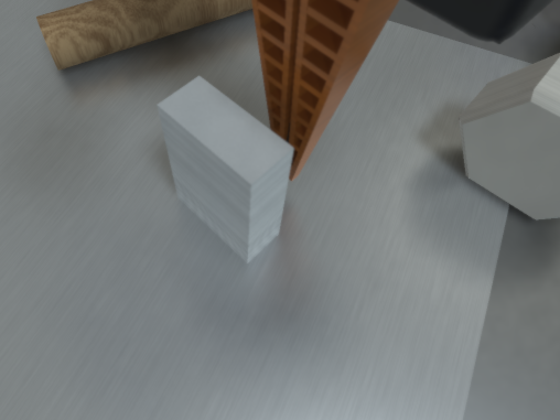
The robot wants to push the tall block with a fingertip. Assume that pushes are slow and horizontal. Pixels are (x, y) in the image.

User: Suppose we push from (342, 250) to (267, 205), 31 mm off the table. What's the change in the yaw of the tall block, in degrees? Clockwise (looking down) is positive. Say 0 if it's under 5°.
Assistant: 0
